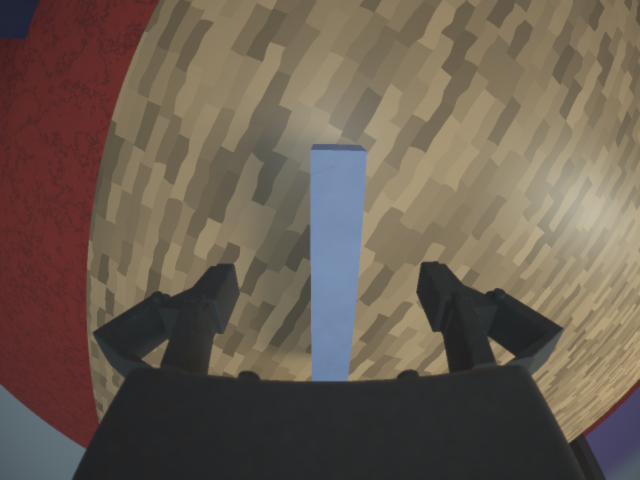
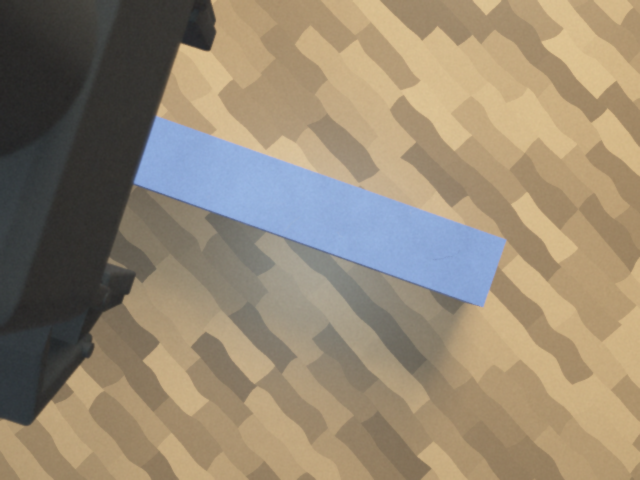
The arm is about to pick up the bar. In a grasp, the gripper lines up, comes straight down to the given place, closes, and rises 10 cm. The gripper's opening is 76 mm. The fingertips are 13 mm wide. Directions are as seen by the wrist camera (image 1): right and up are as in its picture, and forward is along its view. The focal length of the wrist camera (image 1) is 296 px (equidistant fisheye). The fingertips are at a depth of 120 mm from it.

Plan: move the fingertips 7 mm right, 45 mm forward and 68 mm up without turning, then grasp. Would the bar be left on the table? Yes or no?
No
